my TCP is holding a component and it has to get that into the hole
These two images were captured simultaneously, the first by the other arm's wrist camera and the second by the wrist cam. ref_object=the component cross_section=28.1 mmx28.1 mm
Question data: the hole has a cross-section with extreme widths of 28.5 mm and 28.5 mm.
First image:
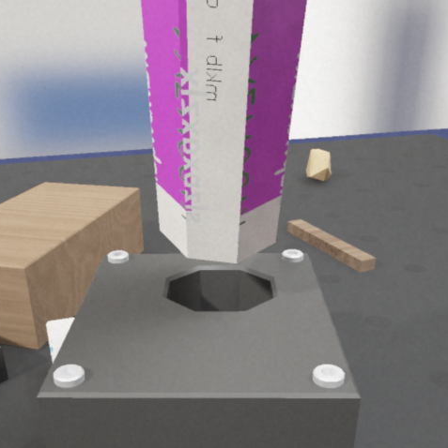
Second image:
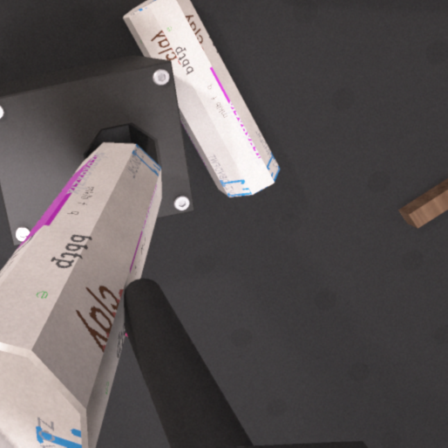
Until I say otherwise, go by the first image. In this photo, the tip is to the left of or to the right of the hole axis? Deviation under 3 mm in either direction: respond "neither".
neither
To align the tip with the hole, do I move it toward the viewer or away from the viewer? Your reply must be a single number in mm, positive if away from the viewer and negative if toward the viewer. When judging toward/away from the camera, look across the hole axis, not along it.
5
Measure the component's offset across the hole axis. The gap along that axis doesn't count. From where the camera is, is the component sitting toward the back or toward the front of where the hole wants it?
front
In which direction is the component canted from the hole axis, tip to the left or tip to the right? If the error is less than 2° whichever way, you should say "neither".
neither
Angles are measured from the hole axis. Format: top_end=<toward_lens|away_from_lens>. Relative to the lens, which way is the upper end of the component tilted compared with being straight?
top_end=toward_lens
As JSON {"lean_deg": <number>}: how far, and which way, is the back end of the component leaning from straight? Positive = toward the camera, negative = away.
{"lean_deg": 24}
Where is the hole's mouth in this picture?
[219, 286]
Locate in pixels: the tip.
[220, 222]
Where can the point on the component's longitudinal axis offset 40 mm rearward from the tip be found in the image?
[224, 65]
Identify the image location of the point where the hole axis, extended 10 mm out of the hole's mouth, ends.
[219, 251]
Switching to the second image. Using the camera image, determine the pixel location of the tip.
[121, 179]
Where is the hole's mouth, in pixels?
[122, 161]
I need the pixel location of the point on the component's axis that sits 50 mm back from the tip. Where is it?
[87, 248]
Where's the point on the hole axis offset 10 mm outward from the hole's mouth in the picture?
[129, 168]
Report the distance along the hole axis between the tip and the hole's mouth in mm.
20 mm
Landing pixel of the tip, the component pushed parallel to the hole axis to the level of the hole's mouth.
[109, 164]
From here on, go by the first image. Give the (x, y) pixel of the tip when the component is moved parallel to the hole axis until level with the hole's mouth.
[220, 294]
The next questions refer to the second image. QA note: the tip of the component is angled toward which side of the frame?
Right
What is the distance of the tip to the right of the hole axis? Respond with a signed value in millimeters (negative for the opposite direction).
-5
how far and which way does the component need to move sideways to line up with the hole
5 mm right
